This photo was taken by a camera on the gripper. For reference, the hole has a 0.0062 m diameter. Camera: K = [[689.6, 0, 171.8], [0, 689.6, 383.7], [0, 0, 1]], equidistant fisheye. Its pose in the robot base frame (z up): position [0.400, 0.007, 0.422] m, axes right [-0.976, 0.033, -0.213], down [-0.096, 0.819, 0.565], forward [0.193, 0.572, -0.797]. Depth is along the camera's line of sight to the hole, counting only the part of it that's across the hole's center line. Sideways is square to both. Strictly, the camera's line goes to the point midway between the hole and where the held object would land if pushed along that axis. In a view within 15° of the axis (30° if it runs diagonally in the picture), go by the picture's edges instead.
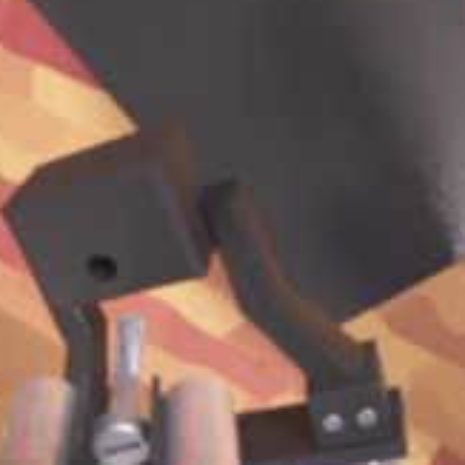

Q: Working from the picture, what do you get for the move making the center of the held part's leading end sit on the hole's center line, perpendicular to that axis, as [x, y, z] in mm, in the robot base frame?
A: [5.3, -10.2, 1.2]
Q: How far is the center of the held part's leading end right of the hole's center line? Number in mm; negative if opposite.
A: 9.2
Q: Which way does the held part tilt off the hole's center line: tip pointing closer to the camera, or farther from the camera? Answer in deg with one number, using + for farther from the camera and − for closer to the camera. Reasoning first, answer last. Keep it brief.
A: Tip at (130, 323)
30 mm back along its center line: (122, 433)
If it were straight, that would be at (89, 432)
The difference has a component of 9.6 px closer to the camera
At about 4.19 px/mm, that's 9.6 / 4.19 = 2.3 mm
Its back end leans asin(2.3 / 30) = 4° that way, so its tip points farther from the camera
So: 4
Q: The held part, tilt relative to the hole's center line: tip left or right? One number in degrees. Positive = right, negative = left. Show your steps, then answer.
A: Tip at (130, 323)
30 mm back along its center line: (122, 433)
If it were straight, that would be at (89, 432)
The difference has a component of 30.0 px right
At about 6.22 px/mm, that's 30.0 / 6.22 = 4.8 mm
Its back end leans asin(4.8 / 30) = 9° that way, so its tip points left
So: -9
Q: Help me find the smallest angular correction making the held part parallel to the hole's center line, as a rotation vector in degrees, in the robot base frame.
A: [0, 10, -1]
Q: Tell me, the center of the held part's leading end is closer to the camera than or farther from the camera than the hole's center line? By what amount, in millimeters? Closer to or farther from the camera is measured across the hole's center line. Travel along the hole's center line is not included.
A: Farther, 7.0 mm
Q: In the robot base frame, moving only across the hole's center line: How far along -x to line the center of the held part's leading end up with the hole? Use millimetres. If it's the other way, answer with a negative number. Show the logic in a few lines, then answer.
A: Move right ≈ -9.2 mm, along [-0.90, 0.42, -0.07]
Move farther from the camera ≈ -7.0 mm, along [0.43, 0.90, -0.08]
x: -9.2 × -0.9 + -7.0 × 0.43 = 5.3 mm
So: -5.3
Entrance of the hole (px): (102, 269)
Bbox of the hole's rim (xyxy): [86, 255, 117, 282]
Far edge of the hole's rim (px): (97, 281)
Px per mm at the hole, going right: 5.3
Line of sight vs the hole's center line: 35°
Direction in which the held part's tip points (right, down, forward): [0.00, -0.65, 0.76]
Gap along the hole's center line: 2.9 mm
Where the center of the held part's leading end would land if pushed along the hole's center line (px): (134, 314)
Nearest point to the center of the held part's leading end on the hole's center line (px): (98, 277)
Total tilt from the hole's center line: 10°
